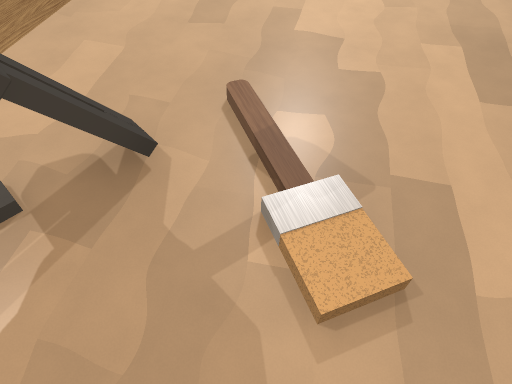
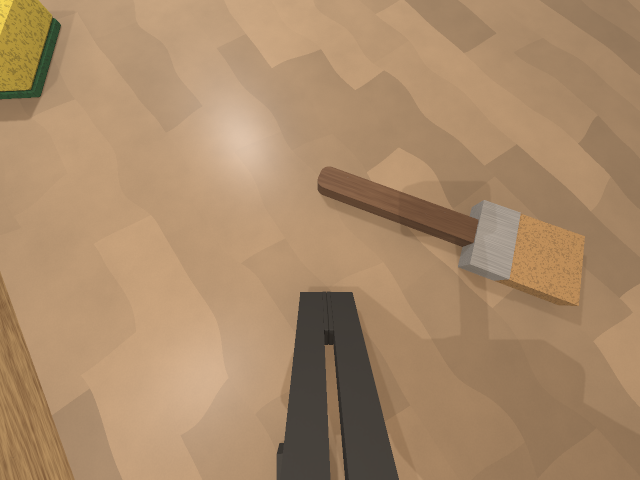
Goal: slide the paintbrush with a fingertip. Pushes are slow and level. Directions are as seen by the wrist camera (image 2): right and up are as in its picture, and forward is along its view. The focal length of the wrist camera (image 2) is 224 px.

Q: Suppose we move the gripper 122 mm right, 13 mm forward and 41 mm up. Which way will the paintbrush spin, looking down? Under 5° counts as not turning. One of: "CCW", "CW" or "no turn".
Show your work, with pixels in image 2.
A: The push goes from (326, 297) to (499, 234).
In image 2, it goes mostly right.
The center of mass is at (468, 232).
The push's line passes below the center of mass.
Pushing right, below the center of mass, turns it counterclockwise.
Answer: CCW

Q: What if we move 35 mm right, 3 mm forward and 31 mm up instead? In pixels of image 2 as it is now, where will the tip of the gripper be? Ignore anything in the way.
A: (380, 249)

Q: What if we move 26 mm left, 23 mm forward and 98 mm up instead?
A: (290, 158)

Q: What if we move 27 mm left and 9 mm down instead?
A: (284, 312)
